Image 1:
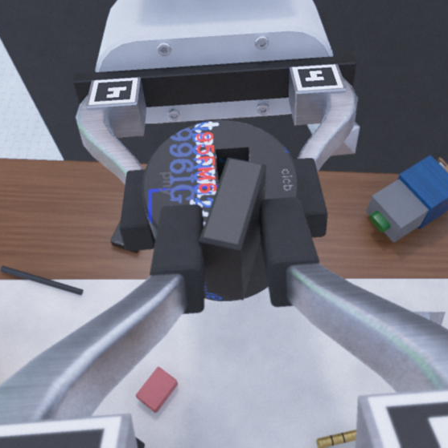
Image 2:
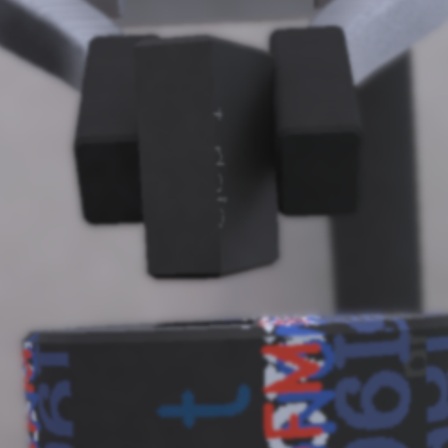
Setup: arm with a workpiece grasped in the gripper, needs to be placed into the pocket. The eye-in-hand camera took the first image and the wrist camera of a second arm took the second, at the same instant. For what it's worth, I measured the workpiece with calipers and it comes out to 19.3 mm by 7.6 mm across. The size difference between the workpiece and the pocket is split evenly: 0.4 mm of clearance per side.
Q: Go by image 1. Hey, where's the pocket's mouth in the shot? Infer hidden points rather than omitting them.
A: [234, 182]

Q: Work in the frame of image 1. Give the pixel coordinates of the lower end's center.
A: [237, 257]

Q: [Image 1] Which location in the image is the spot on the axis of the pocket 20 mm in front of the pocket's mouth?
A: [231, 132]

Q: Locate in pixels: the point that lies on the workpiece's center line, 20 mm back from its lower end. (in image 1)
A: [234, 205]

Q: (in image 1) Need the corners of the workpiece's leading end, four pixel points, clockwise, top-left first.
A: [234, 220], [261, 226], [240, 298], [211, 291]

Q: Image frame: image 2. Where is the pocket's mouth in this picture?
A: [206, 323]

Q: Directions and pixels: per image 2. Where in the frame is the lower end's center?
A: [217, 272]

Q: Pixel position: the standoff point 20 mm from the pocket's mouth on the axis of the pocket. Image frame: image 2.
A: [195, 80]

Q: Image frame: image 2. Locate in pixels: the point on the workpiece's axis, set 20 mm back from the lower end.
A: [208, 65]

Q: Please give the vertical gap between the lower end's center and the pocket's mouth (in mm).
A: 5 mm

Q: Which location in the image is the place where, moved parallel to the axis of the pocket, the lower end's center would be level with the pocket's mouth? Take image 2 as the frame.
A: [219, 318]

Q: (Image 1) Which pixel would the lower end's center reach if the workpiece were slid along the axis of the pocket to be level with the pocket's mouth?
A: [237, 266]

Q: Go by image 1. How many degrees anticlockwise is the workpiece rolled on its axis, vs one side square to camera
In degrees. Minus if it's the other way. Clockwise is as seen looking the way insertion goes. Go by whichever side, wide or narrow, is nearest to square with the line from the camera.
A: -18

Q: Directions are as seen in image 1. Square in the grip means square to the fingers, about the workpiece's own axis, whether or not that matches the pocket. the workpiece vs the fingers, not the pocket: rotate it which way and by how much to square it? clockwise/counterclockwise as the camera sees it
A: counterclockwise, 18°

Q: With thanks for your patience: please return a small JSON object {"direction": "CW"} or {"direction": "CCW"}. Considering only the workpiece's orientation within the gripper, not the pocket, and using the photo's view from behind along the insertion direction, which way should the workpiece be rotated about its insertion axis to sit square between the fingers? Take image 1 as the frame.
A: {"direction": "CCW"}

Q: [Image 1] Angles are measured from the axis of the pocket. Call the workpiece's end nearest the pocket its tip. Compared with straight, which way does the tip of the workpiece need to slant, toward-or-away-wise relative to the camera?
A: Away from the camera

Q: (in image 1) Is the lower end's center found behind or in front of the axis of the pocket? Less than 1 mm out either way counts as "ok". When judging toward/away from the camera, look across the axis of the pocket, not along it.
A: In front

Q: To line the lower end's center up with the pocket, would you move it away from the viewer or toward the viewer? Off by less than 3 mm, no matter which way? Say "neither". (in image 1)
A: Away

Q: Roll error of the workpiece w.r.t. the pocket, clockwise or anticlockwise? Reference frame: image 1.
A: Clockwise

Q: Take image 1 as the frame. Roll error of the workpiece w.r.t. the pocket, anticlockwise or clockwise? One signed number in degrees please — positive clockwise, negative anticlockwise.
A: +18

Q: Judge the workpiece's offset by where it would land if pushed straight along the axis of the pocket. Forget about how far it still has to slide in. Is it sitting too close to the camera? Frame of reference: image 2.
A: No

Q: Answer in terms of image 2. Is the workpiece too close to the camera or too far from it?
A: Too far
